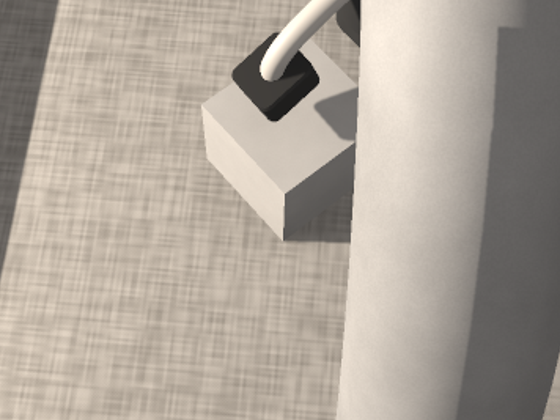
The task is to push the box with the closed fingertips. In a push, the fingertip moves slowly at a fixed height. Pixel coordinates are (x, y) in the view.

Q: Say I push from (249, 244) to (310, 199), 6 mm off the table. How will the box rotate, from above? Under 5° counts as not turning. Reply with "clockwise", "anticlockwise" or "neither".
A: anticlockwise
